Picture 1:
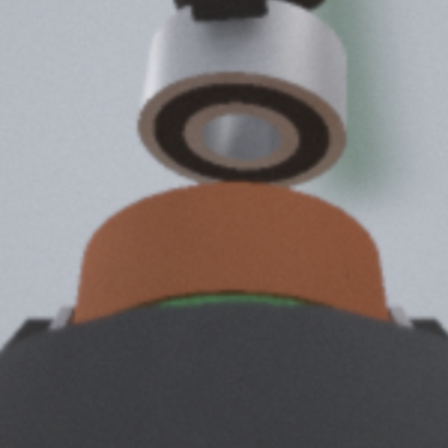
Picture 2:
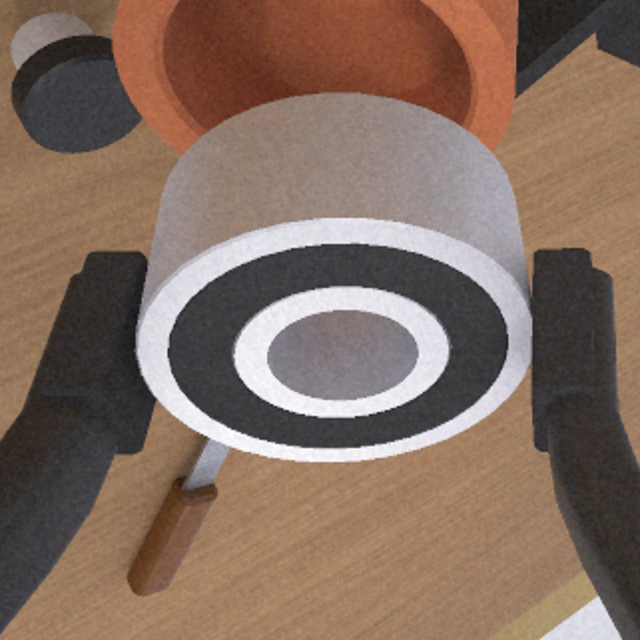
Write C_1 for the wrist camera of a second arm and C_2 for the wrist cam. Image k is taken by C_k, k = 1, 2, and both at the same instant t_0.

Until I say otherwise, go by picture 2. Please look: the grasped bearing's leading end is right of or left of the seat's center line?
right
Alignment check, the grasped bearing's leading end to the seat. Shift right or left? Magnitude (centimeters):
left, 0.64 cm
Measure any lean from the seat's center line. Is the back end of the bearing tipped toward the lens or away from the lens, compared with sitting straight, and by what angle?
Toward the lens, 8°
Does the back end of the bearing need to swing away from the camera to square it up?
Yes
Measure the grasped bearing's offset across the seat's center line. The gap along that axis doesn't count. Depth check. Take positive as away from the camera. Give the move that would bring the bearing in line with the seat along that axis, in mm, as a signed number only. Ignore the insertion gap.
+5.0
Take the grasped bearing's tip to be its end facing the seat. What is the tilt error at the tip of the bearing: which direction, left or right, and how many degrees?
Left, 6°
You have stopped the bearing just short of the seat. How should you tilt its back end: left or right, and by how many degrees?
Left, 6°
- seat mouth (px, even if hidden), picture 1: (231, 276)
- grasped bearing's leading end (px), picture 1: (241, 138)
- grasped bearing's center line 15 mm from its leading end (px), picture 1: (246, 78)
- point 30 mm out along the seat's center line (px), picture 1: (230, 154)
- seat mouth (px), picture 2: (319, 85)
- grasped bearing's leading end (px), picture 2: (344, 230)
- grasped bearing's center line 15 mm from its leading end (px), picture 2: (344, 329)
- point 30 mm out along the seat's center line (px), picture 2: (282, 262)
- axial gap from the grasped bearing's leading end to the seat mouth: 2.74 cm
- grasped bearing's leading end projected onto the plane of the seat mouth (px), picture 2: (371, 70)
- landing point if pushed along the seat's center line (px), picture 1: (242, 252)
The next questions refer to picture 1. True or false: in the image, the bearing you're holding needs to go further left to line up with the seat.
True
